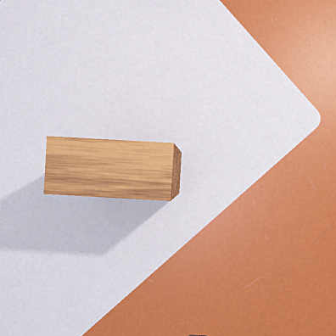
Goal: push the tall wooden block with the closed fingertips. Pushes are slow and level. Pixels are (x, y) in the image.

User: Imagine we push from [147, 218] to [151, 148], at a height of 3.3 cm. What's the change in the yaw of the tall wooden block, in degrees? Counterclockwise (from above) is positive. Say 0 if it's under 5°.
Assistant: 43
